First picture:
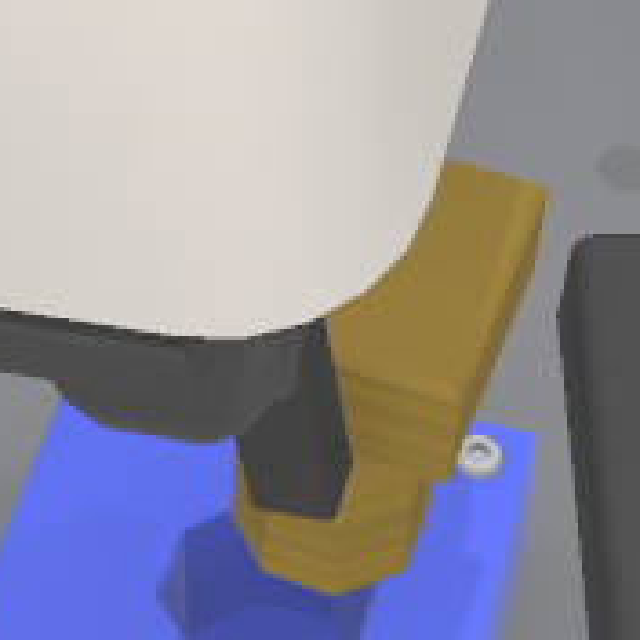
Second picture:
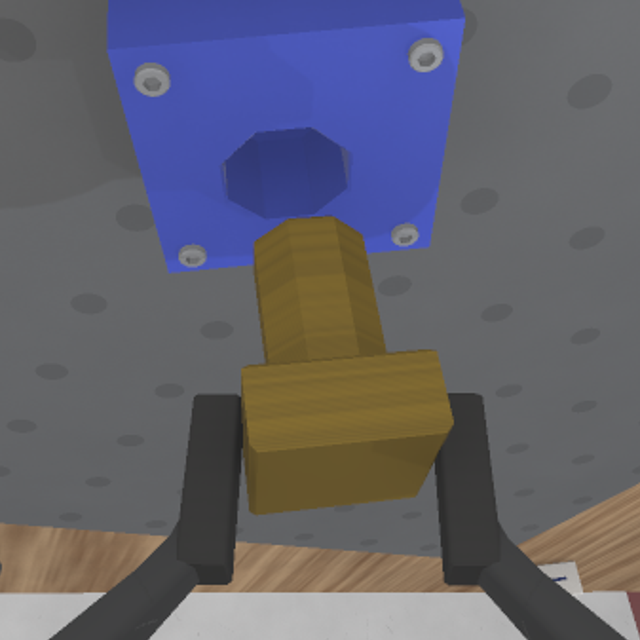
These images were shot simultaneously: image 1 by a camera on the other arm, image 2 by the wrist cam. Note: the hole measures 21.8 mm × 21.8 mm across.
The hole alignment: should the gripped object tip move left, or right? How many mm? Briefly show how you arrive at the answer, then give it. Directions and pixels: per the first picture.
Tip at (327, 519), hole at (268, 583)
Gap along the axis ≈ 11.2 mm
Pushed straight in, it lands at (326, 581)
Its miss has a component of 58.4 px right
Scale that way ≈ 9.3 px/mm
Offset = 58.4 / 9.3 = 6.3 mm
Answer: Left, 6.3 mm

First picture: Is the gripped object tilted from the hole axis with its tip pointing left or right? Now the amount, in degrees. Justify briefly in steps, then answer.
Tip at (327, 519)
30 mm back along its center line: (348, 331)
If it were straight, that would be at (331, 334)
The difference has a component of 16.9 px right
At about 10.41 px/mm, that's 16.9 / 10.41 = 1.6 mm
Its back end leans asin(1.6 / 30) = 3° that way, so its tip points left
Answer: Left, 3 degrees

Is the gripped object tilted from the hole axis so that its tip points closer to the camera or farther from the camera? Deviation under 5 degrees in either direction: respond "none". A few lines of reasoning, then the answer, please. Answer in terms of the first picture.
Tip at (327, 519)
30 mm back along its center line: (348, 331)
If it were straight, that would be at (331, 334)
The difference has a component of 3.2 px farther from the camera
At about 8.01 px/mm, that's 3.2 / 8.01 = 0.4 mm
Its back end leans asin(0.4 / 30) = 1° that way, so its tip points closer to the camera
Answer: none
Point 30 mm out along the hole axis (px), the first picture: (266, 409)
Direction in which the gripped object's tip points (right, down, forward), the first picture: [-0.01, 0.70, 0.71]
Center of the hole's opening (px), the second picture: (287, 178)
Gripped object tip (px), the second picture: (306, 248)
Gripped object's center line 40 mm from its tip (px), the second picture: (341, 459)
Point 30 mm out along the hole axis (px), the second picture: (305, 319)
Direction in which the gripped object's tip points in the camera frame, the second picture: [-0.14, -0.88, 0.46]
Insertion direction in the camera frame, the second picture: [-0.11, -0.85, 0.51]
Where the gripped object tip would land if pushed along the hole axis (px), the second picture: (300, 200)
